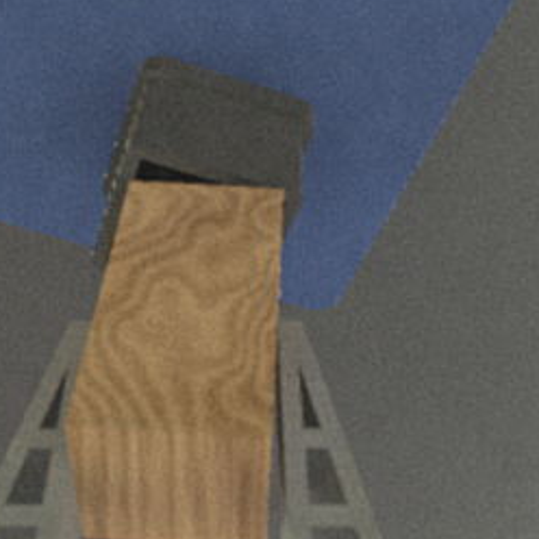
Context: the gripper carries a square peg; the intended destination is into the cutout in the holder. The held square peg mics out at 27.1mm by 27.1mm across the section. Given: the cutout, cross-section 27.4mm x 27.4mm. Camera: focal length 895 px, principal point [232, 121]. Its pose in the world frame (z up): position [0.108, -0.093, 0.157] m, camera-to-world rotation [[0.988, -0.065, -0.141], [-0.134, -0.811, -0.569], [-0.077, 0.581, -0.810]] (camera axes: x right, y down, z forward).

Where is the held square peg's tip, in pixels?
[207, 242]
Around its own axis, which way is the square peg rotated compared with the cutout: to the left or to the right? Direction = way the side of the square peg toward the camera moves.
Left
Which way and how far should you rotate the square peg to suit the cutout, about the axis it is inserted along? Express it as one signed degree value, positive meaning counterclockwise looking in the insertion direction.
-18°
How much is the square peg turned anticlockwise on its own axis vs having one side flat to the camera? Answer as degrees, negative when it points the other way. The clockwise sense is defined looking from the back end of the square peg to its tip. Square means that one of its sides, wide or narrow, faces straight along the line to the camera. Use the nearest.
7
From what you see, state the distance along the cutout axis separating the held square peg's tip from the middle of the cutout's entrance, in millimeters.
2
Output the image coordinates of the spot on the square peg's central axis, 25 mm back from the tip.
[192, 348]
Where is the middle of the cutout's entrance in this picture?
[192, 233]
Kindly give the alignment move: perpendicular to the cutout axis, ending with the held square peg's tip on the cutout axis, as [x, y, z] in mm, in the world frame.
[-3.0, 0.2, 0.0]
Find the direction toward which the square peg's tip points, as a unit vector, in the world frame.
[0.00, 0.00, -1.00]
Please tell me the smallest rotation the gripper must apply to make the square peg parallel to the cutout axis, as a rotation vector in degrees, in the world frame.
[0, 0, 0]
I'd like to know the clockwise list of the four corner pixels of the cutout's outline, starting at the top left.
[140, 158], [286, 202], [239, 300], [105, 262]
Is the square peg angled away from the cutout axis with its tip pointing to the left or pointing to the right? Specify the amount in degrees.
0°
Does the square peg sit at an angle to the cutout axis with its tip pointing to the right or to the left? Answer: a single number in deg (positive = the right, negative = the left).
0
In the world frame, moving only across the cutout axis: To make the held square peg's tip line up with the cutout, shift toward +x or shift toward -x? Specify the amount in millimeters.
3 mm -x
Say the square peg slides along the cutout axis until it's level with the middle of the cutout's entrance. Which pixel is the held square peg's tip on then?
[208, 233]
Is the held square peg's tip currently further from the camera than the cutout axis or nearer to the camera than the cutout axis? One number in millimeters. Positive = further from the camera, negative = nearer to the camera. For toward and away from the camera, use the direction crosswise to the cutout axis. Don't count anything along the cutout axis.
-1
